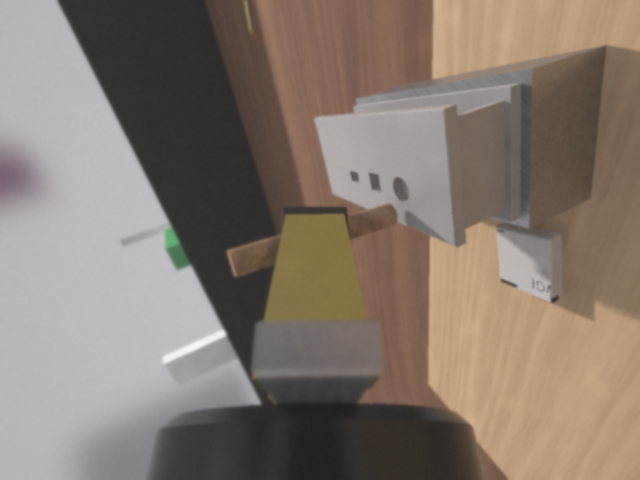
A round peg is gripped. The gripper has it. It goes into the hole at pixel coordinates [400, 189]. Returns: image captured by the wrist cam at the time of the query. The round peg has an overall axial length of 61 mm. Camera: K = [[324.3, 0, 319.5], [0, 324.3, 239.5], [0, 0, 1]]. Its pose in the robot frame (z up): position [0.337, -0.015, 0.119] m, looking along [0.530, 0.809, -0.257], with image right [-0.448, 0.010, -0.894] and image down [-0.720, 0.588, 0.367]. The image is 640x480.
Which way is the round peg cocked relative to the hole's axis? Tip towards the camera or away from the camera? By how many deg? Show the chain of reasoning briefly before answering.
If it were straight, the round peg would be seen about 62° from end-on
It's seen about 56° from end-on
Its back end leans 62 - 56 = 6° towards the camera, so its tip points away from the camera
Answer: away, 6 degrees
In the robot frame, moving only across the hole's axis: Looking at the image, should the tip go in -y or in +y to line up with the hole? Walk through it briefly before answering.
Move down in the image ≈ -7.0 mm, along [-0.82, 0.57, 0.00]
Move away from the camera ≈ -6.9 mm, along [0.57, 0.82, 0.00]
y: -7.0 × 0.57 + -6.9 × 0.82 = -9.6 mm
Answer: -y
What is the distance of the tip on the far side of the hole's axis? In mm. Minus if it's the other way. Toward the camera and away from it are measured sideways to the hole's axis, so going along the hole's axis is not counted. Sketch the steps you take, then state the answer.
Tip at (390, 214), hole at (400, 189)
Gap along the axis ≈ 3.8 mm
Pushed straight in, it lands at (398, 211)
Its miss has a component of 9.7 px away from the camera
Scale that way ≈ 1.41 px/mm
Offset = 9.7 / 1.41 = 6.9 mm
Answer: 6.9
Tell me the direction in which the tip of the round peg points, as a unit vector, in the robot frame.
[0.00, 0.14, -0.99]
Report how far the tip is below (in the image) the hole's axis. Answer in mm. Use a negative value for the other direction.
7.0
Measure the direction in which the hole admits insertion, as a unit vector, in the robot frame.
[0.00, 0.00, -1.00]
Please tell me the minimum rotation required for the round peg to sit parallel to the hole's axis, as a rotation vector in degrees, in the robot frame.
[-8, 0, 0]
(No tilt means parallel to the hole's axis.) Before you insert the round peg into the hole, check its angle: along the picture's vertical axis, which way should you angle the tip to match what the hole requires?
Up
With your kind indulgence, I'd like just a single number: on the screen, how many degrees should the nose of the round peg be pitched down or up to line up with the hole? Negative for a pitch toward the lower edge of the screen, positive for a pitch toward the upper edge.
+5°
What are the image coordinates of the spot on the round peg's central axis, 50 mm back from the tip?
(264, 253)
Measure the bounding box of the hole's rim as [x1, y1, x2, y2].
[392, 176, 409, 202]
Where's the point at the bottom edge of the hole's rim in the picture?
(405, 202)
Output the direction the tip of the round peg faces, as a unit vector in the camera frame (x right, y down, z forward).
[0.89, -0.28, 0.36]
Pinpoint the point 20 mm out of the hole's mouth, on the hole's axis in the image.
(352, 208)
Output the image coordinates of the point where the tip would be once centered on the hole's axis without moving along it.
(391, 193)
